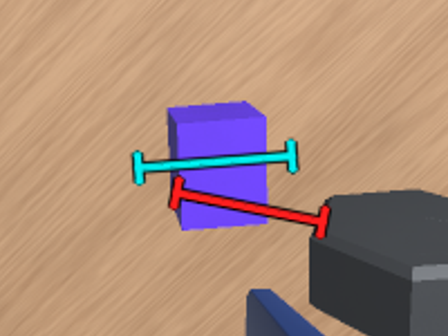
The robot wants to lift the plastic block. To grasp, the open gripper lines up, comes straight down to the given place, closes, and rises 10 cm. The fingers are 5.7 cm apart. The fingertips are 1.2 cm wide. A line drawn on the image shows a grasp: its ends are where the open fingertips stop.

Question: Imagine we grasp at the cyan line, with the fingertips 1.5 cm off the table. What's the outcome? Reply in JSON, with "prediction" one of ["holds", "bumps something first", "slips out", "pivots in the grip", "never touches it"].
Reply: {"prediction": "holds"}
